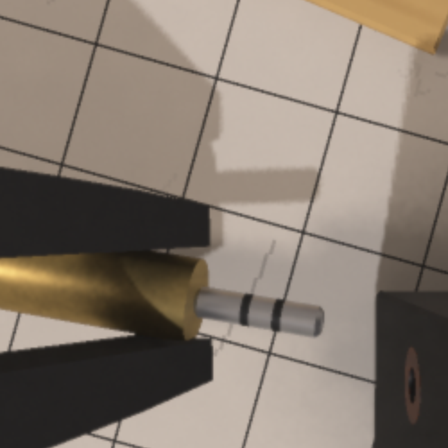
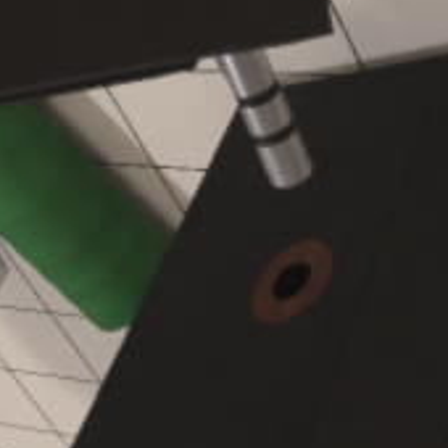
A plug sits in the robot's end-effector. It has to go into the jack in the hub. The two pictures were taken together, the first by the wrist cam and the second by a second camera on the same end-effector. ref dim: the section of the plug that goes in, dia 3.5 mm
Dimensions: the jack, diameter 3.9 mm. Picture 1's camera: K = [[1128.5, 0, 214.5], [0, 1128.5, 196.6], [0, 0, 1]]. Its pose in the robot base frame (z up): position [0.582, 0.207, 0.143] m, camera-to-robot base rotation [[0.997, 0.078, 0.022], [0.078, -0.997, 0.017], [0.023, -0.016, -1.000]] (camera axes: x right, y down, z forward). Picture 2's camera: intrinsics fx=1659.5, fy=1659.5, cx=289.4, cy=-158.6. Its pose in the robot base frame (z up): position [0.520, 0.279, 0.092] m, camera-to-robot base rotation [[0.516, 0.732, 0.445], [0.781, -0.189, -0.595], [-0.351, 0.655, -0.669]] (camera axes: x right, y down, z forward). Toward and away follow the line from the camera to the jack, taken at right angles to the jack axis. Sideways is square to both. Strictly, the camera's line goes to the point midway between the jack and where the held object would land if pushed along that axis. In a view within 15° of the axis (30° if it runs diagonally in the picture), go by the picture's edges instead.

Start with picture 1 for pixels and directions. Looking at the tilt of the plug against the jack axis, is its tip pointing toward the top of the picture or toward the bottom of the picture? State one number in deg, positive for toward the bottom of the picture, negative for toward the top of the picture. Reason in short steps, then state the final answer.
Tip at [322, 322]
30 mm back along its center line: [61, 277]
If it were straight, that would be at [39, 320]
The difference has a component of 45.4 px toward the top of the picture
At about 9.19 px/mm, that's 45.4 / 9.19 = 4.9 mm
Its back end leans asin(4.9 / 30) = 9° that way, so its tip points toward the bottom of the picture
Final answer: 9
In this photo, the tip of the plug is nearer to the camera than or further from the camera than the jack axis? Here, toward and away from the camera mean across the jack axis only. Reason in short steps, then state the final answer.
Picture 1: tip at [322, 322], jack at [412, 385]
Picture 2: tip at [294, 179], jack at [291, 281]
Let g be the gap along the axis, d the offset away from picture 1's camera, and s the offset downward in picture 1
s ≈ -6.4 mm
In picture 1 it looks 9.3 mm out along the axis: 0.98 g + 0.19 d + 0.01 s = 9.3
In picture 2 it looks 5.5 mm across the axis (right is positive): 0.73 d - 0.68 s = 5.5
Solving: g = 9.3 mm, d = 1.6 mm
Final answer: further
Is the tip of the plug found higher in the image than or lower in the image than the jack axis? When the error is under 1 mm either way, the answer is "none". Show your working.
Tip at [322, 322], jack at [412, 385]
Gap along the axis ≈ 9.2 mm
Pushed straight in, it lands at [408, 323]
Its miss has a component of 61.7 px toward the top of the picture
Scale that way ≈ 9.58 px/mm
Offset = 61.7 / 9.58 = 6.4 mm
Final answer: higher
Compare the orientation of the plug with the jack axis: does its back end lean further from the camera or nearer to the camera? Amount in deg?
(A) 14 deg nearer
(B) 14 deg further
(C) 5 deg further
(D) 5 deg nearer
B
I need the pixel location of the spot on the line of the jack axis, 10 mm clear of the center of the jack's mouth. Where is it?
[316, 384]
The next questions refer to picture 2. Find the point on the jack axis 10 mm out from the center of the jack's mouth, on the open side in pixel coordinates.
[220, 204]
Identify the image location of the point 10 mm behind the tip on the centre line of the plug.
[248, 70]
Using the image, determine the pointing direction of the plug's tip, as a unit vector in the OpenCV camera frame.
[0.35, 0.89, 0.29]
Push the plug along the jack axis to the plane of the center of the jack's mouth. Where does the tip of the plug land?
[359, 252]
